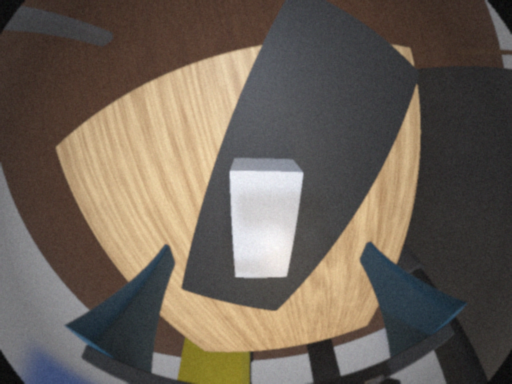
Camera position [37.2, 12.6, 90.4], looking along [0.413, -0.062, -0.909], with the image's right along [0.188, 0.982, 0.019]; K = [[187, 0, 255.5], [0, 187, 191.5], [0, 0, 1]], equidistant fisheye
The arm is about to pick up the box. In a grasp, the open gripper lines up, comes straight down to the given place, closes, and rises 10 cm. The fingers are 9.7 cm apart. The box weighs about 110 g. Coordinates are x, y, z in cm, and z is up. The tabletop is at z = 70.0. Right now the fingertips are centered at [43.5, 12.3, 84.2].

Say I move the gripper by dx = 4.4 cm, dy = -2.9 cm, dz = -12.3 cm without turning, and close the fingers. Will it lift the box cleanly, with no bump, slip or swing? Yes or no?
No

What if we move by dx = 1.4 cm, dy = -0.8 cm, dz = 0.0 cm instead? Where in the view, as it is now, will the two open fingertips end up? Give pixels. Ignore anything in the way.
[171, 273] and [345, 271]
